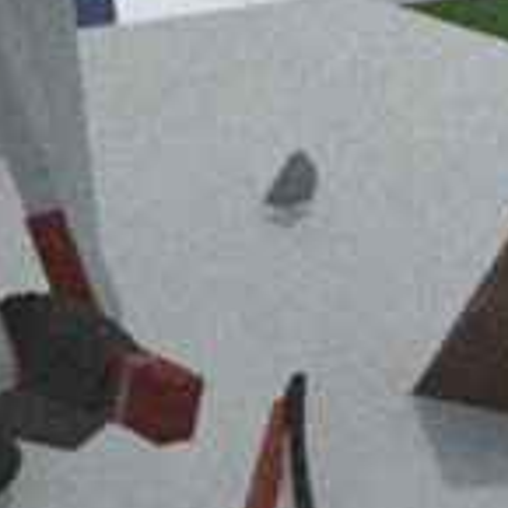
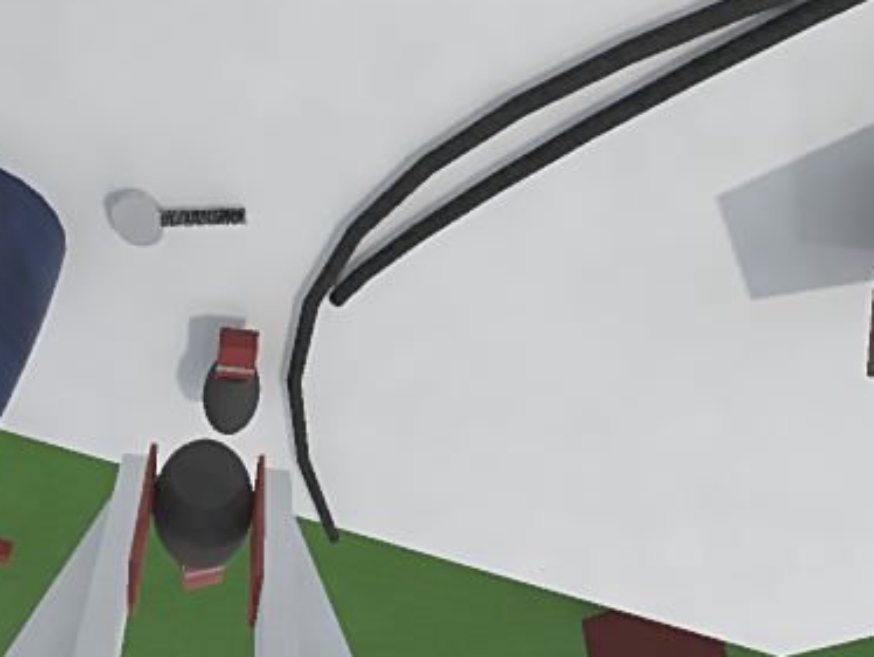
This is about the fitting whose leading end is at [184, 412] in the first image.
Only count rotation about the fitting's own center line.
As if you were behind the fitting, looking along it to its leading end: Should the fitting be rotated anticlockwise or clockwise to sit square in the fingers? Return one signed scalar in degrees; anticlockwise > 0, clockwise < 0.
-19
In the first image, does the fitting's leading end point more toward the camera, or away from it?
Toward
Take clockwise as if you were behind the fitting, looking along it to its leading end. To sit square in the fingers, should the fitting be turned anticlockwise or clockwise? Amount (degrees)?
19° clockwise
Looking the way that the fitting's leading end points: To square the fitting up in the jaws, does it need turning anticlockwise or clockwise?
Clockwise
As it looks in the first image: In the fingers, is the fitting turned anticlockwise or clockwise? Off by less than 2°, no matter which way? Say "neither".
Clockwise
